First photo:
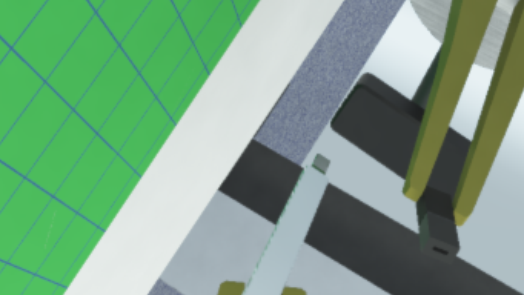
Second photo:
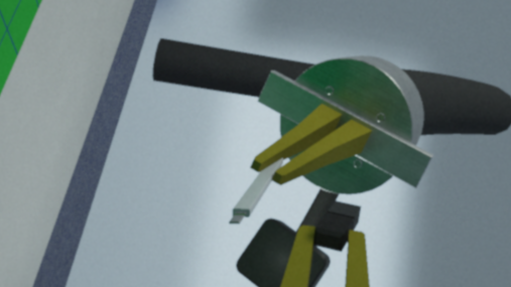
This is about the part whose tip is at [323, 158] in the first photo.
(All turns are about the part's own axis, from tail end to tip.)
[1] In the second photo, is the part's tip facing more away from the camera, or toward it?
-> toward
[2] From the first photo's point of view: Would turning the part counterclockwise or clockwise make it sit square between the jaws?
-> counterclockwise
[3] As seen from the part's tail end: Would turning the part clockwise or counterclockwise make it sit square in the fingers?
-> counterclockwise
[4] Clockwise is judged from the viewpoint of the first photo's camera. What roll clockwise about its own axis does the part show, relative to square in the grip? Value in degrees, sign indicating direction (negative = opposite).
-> 26
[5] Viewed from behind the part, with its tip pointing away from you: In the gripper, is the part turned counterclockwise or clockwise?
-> clockwise
